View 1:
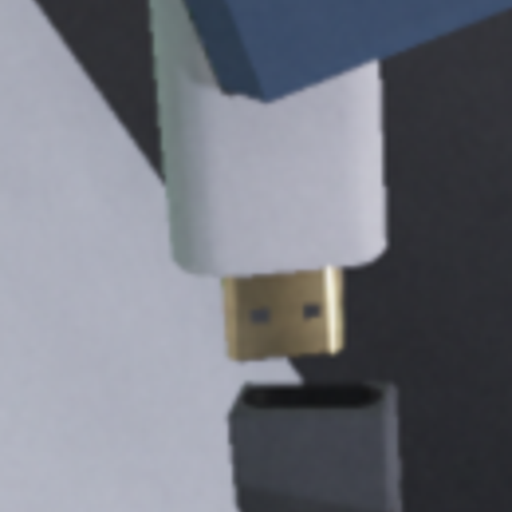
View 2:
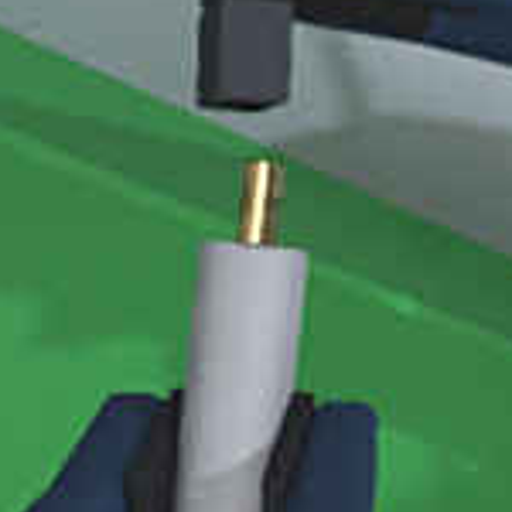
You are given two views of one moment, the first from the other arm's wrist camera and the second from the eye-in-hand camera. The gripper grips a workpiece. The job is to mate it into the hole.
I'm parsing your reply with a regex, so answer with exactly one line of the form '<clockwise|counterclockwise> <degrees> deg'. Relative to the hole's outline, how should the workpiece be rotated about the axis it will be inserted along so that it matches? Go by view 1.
clockwise 20 deg
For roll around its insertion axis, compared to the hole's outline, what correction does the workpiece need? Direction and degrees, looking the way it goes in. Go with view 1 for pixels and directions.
Clockwise 20°
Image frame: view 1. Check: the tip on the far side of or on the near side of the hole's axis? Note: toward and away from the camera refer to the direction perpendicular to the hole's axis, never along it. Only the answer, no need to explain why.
Near side
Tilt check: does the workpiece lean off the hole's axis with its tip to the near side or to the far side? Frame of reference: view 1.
Near side
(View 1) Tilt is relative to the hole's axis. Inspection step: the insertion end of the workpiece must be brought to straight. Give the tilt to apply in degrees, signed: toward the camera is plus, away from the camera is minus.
-4°
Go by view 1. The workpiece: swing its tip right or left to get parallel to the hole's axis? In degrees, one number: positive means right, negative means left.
1
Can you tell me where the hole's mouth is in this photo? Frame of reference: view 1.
(312,396)
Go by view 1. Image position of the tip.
(285,353)
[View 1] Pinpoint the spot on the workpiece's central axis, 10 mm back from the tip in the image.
(277,215)
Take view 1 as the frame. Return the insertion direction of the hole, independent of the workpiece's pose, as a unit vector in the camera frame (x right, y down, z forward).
[0.00, 0.92, 0.40]
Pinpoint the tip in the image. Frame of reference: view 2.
(265,163)
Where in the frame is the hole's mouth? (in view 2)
(241,106)
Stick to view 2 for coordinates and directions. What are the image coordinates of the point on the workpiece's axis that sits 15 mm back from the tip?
(246,339)
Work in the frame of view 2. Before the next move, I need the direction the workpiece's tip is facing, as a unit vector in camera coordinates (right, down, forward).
[0.11, -0.99, -0.01]
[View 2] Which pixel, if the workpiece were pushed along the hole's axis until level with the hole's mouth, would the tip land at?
(267,109)
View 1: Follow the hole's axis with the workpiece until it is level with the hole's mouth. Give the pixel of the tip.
(290,410)
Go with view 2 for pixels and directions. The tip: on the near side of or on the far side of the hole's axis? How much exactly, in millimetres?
Far side, 2 mm
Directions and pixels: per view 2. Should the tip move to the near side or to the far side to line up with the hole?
Near side
